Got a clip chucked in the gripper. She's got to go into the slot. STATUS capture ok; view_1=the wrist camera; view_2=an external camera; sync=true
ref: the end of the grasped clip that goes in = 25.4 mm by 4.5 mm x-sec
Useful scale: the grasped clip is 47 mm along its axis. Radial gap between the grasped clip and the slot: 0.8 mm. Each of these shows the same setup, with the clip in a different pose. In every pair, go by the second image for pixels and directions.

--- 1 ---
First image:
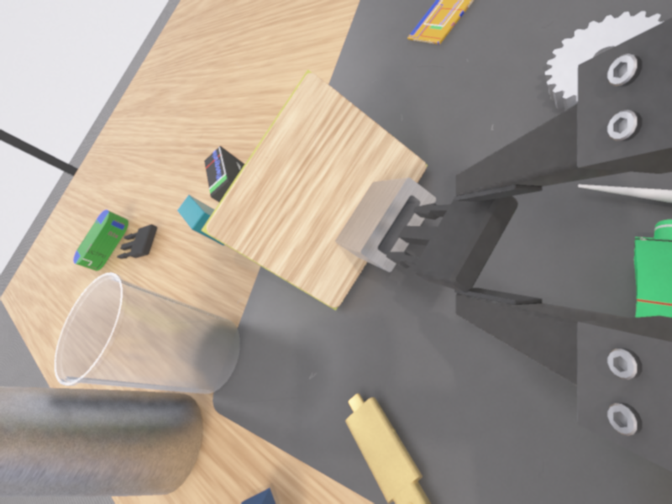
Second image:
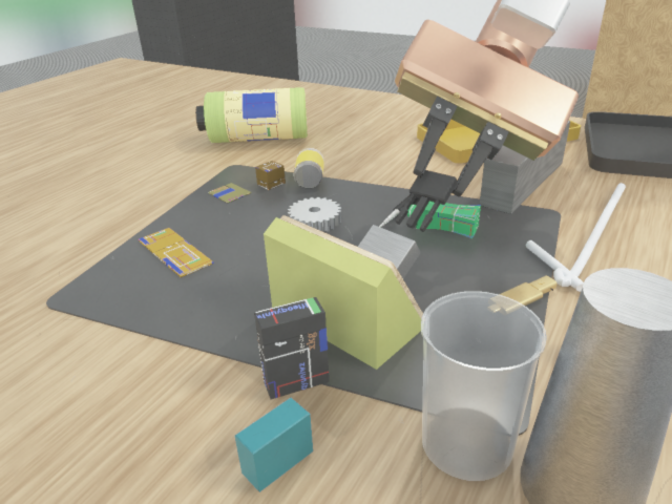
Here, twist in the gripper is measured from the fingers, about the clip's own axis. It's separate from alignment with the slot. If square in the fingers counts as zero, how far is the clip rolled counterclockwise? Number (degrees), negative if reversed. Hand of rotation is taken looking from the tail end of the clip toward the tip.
-31.8

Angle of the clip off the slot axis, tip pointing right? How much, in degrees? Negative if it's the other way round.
3.1

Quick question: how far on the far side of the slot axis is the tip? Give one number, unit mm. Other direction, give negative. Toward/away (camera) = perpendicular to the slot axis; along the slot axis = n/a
-2.8

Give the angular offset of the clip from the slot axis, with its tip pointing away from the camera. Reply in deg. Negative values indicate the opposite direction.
-1.6

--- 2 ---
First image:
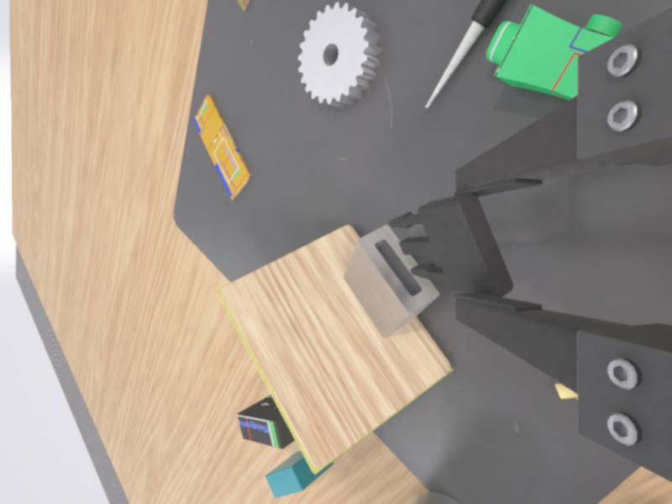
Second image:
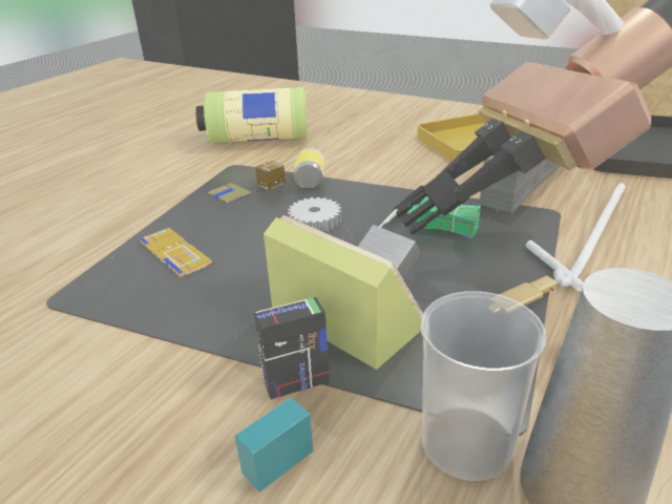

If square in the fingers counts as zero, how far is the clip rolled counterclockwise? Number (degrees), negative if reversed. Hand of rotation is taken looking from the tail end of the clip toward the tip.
26.3

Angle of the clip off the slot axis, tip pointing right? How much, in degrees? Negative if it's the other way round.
-19.6

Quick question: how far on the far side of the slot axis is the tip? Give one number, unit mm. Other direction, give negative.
2.2

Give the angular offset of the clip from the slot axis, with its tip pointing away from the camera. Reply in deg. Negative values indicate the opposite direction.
20.2
